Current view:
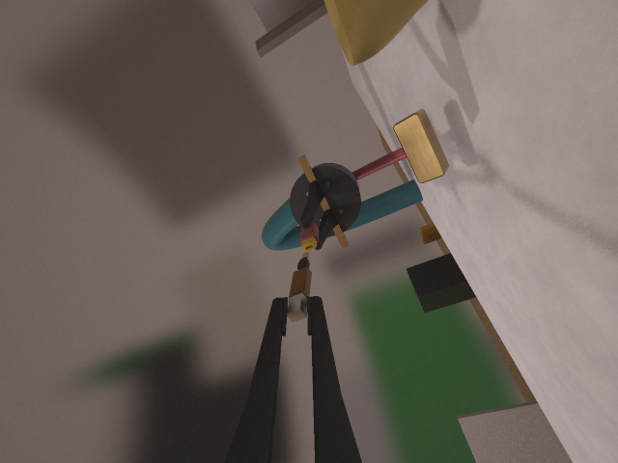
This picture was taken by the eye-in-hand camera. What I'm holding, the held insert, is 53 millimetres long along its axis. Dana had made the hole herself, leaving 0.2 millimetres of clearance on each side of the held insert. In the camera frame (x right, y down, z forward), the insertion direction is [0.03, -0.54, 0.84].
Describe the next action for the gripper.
Tilt the held insert's back end 3° right, pivoting on its tip. Roll it 2° clockwise, as seen from its back end. Move the held insert 2.5 mm right and 5.1 mm closer to the camera. Then push it straight in.
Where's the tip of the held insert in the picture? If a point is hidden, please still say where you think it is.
[305, 253]
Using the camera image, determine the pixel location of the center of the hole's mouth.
[309, 247]
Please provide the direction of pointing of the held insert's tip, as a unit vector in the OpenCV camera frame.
[0.08, -0.56, 0.82]
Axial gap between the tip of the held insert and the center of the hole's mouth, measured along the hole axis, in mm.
0.3 mm
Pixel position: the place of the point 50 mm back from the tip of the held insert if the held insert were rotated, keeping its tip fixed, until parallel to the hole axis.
[301, 309]
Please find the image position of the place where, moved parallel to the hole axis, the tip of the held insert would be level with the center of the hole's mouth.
[305, 252]
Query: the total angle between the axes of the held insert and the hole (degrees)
3°
